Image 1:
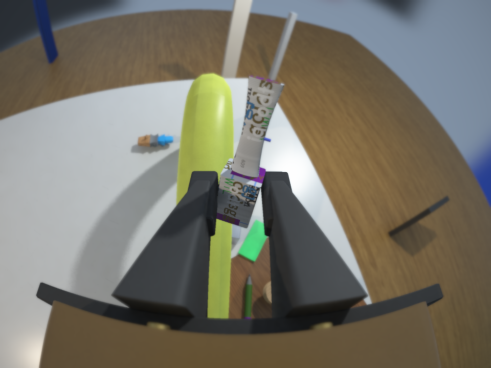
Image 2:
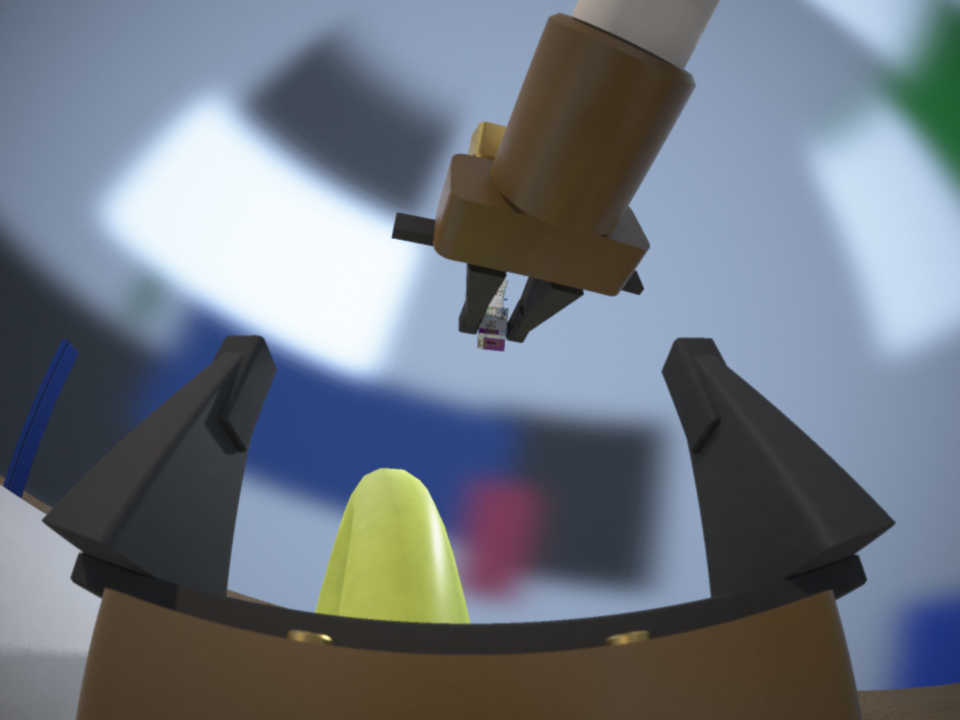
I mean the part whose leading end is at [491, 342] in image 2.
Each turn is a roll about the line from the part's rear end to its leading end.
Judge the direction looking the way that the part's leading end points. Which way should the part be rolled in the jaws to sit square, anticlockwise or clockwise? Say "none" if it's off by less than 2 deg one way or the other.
Anticlockwise
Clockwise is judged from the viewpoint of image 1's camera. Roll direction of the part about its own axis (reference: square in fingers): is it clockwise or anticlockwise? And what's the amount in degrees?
15 deg clockwise
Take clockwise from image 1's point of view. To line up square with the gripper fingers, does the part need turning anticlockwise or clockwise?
Anticlockwise
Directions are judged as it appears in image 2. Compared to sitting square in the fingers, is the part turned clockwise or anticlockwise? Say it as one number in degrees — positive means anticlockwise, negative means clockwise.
15
